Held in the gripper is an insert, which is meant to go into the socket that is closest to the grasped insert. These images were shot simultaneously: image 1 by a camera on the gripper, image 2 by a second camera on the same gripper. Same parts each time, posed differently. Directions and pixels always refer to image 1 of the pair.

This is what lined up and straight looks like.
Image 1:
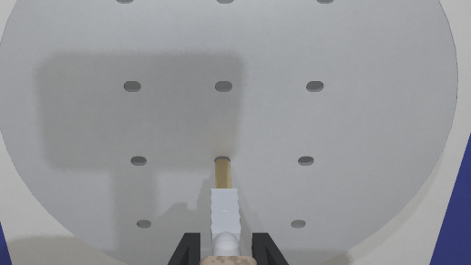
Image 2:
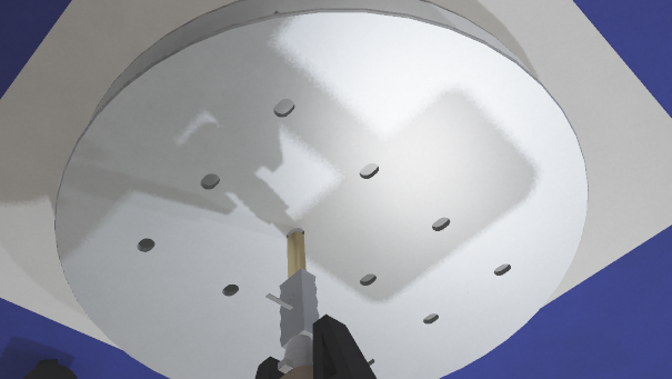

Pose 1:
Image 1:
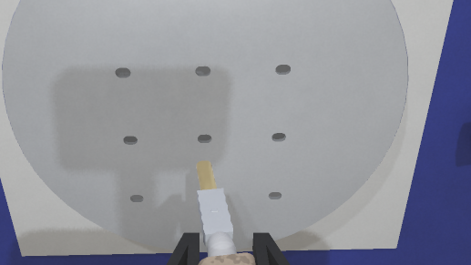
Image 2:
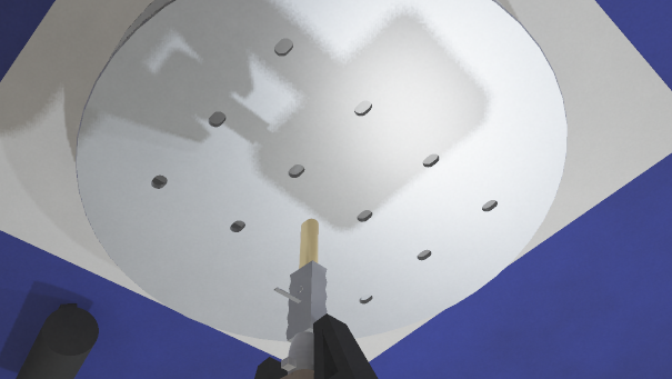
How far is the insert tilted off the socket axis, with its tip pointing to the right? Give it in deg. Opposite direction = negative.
-7
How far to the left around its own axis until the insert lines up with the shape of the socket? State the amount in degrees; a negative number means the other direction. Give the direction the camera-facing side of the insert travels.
+1
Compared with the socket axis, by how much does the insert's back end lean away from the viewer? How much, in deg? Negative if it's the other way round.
0
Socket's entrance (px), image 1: [204, 138]
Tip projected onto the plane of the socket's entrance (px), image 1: [203, 131]
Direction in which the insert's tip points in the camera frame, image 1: [-0.14, -0.41, 0.90]

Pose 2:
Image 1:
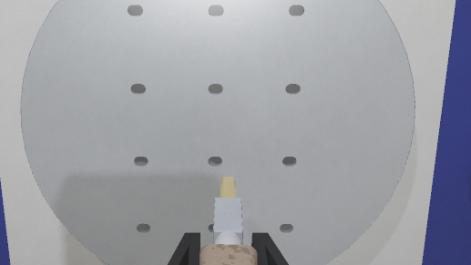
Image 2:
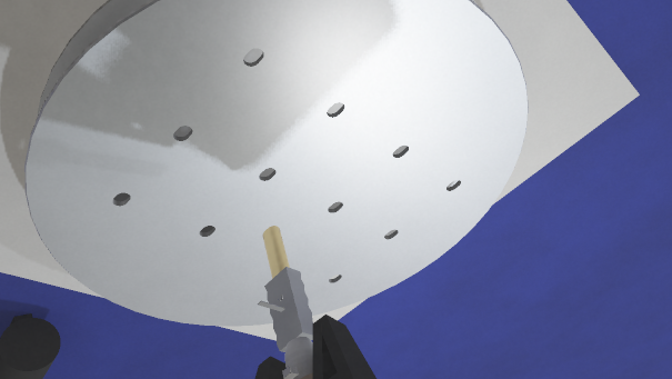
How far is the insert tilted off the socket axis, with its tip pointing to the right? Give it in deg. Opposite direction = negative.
+2
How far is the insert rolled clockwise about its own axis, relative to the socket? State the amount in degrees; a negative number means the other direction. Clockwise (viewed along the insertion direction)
0
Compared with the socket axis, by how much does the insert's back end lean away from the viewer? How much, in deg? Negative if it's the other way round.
0
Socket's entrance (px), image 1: [215, 161]
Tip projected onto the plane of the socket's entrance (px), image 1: [225, 158]
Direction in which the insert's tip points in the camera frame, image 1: [0.04, -0.22, 0.97]
